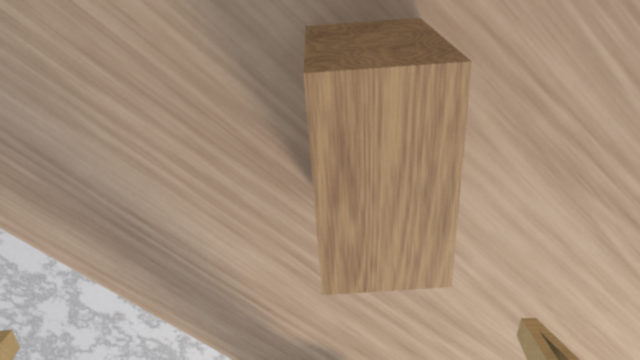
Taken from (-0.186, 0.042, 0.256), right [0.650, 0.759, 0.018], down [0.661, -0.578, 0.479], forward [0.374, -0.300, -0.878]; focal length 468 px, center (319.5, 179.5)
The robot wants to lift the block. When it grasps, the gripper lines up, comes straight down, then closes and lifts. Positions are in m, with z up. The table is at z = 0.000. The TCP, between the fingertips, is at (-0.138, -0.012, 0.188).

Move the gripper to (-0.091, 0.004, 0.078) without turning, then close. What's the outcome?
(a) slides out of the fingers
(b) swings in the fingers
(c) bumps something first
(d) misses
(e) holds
e

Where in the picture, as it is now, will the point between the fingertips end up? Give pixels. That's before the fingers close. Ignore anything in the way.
(389, 179)

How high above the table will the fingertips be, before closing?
0.078 m
